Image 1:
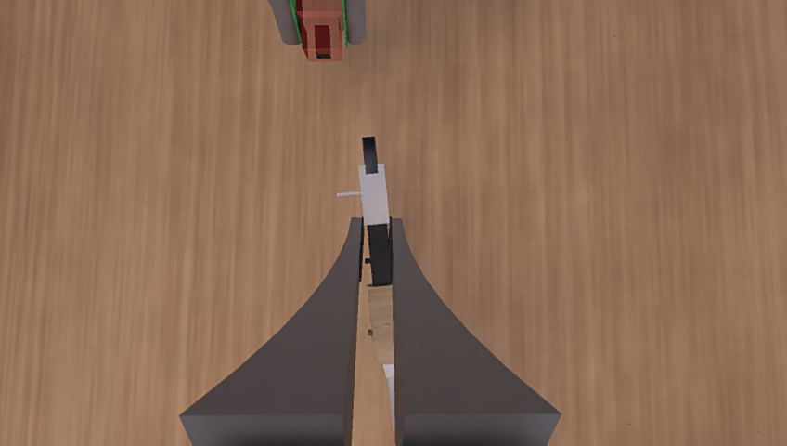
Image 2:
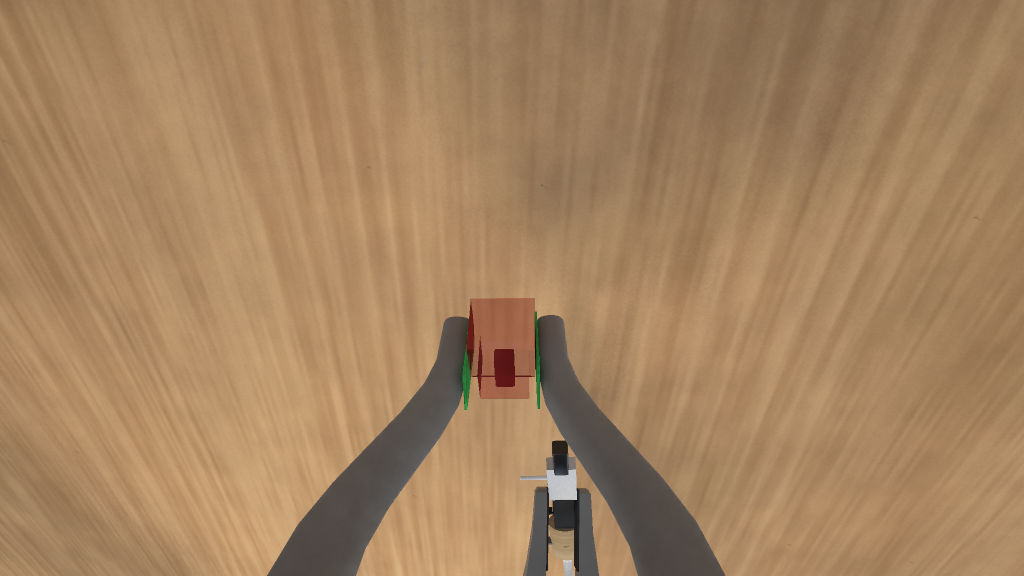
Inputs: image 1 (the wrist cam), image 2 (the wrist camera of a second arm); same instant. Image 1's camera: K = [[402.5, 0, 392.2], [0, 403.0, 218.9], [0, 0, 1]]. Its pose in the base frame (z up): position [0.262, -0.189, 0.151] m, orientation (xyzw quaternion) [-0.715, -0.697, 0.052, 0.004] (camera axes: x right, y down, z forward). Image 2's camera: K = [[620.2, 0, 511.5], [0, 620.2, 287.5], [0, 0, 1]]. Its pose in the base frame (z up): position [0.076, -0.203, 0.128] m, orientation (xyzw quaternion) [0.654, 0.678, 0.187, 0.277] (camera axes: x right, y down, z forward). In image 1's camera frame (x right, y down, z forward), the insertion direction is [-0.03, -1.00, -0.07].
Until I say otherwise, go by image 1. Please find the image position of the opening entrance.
(323, 56)

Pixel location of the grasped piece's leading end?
(368, 137)

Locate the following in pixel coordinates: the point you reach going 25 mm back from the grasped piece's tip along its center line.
(375, 209)

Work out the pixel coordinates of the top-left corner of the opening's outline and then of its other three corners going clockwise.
(315, 54), (329, 53), (331, 58), (317, 58)

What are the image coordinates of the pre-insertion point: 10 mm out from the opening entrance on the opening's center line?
(324, 85)

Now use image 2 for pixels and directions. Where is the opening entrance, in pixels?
(505, 379)

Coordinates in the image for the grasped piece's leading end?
(559, 447)

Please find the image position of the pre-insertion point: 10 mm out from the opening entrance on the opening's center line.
(506, 400)

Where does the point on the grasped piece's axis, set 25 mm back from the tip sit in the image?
(562, 486)

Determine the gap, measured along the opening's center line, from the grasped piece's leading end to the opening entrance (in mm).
29 mm

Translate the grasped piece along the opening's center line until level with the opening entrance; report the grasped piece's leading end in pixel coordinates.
(562, 391)

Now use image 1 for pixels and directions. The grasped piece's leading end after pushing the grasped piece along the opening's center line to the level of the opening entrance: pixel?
(365, 51)

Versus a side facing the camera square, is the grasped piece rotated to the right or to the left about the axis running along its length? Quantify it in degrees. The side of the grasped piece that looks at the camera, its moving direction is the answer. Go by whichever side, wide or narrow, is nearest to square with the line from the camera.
Can't tell exactly from this view: somewhere between 6.0° left and 30.0° right. A closer look or another angle would help.

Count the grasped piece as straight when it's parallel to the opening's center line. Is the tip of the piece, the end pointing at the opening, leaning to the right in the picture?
No

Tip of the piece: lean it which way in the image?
Right

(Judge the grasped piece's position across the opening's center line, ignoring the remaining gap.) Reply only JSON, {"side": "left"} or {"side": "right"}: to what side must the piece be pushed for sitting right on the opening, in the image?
{"side": "left"}

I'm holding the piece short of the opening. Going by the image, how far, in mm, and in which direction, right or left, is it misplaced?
14 mm, right

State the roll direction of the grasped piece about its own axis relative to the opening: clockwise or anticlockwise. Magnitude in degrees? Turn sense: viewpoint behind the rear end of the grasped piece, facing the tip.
Anticlockwise, 0.4°

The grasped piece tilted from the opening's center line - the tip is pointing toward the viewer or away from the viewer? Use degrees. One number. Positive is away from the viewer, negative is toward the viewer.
0.6

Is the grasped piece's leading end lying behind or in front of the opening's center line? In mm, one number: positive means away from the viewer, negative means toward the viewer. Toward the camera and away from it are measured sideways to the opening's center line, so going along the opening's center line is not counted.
-5

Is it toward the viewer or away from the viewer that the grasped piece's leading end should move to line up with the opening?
Away
